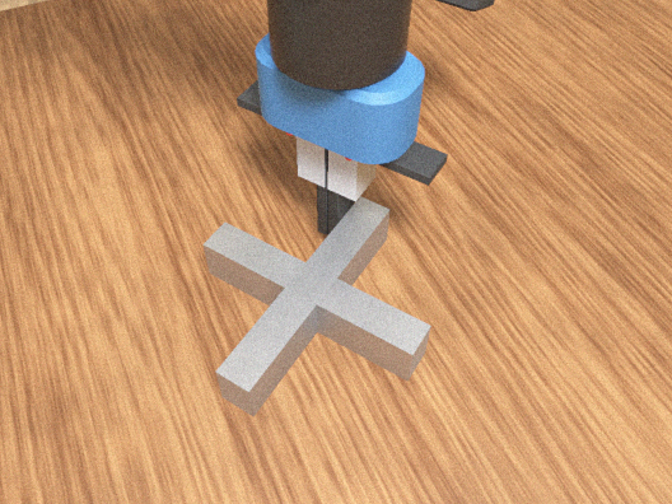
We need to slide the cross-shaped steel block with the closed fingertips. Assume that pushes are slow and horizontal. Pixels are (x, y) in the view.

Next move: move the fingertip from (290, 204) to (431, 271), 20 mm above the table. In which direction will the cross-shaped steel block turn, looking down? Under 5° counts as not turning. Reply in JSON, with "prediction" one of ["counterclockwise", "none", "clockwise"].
{"prediction": "clockwise"}
